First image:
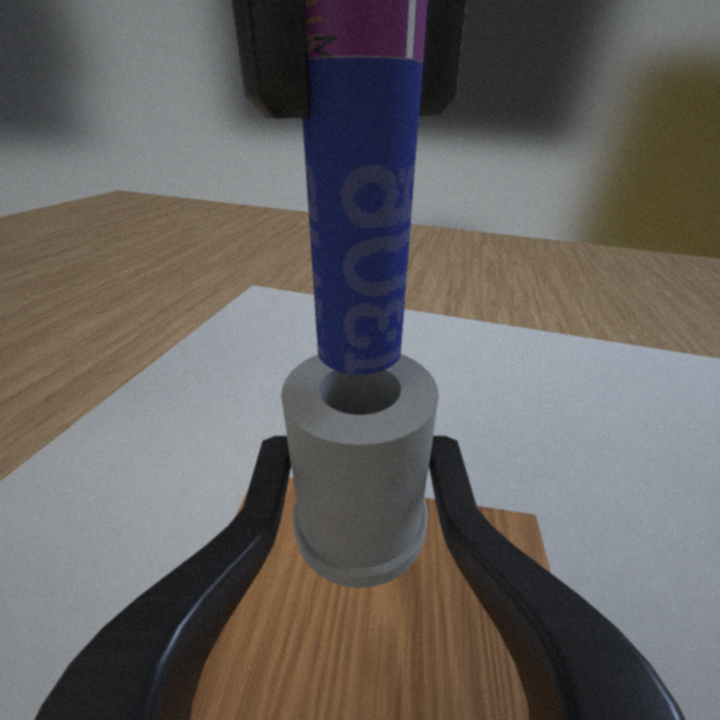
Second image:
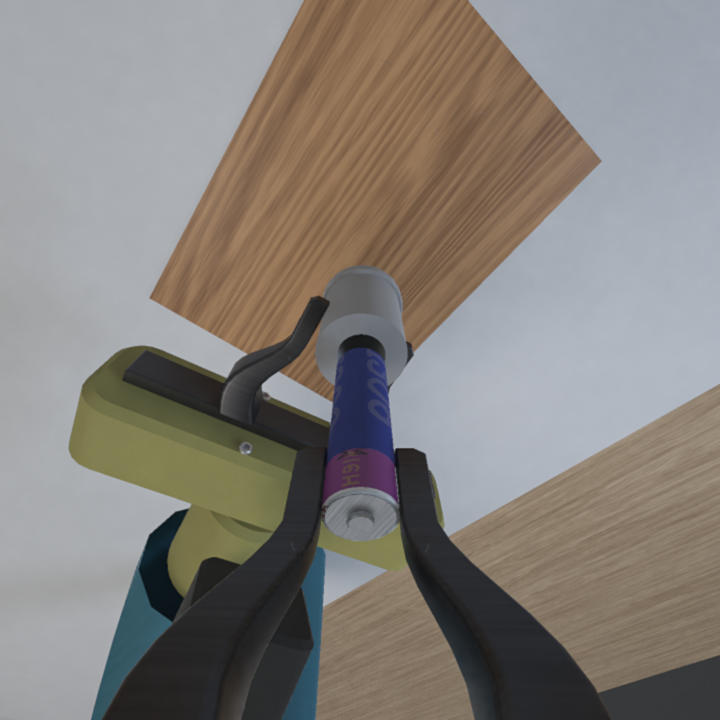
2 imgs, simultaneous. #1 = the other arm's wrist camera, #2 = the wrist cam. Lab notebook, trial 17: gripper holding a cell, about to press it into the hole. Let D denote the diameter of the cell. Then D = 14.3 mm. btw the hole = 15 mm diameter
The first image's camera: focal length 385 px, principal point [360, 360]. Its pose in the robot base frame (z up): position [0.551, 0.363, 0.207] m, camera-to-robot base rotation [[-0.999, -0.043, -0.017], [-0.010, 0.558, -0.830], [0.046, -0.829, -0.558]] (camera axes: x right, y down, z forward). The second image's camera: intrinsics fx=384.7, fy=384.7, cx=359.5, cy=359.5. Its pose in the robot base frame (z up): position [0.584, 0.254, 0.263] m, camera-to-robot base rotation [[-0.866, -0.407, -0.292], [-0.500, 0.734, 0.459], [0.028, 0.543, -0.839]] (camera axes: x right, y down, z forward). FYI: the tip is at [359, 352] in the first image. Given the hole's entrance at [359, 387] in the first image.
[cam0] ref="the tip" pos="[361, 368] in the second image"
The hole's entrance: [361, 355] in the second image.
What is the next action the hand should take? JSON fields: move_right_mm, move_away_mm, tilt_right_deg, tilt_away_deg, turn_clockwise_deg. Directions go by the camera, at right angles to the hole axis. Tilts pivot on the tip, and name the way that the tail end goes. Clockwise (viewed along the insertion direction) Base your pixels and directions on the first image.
{"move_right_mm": 0.1, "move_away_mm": -0.2, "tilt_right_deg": 0, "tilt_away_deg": 0, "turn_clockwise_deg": 0}
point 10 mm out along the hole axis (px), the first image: [359, 340]
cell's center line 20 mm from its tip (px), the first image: [359, 234]
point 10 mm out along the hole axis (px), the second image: [361, 373]
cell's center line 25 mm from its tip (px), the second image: [360, 425]
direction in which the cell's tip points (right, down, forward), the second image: [0.00, -0.52, 0.85]
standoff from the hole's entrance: 7.6 mm
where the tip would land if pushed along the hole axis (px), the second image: [361, 355]
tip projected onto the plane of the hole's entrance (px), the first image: [359, 386]
